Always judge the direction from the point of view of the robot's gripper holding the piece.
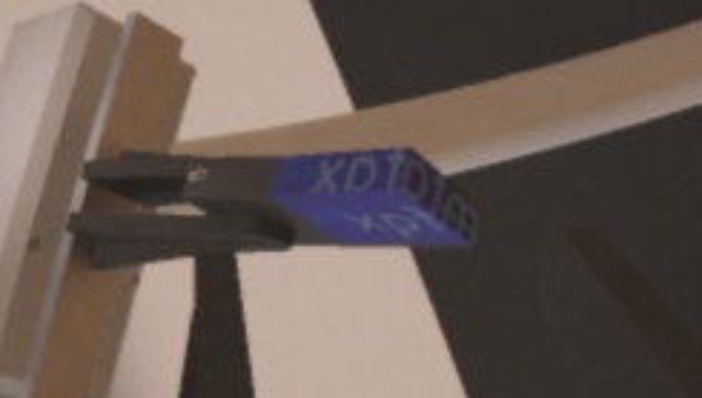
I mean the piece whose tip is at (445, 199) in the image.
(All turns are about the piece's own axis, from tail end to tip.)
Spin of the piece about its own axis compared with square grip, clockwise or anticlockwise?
Anticlockwise
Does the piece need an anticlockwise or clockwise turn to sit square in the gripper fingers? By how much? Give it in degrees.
Clockwise, 5 deg
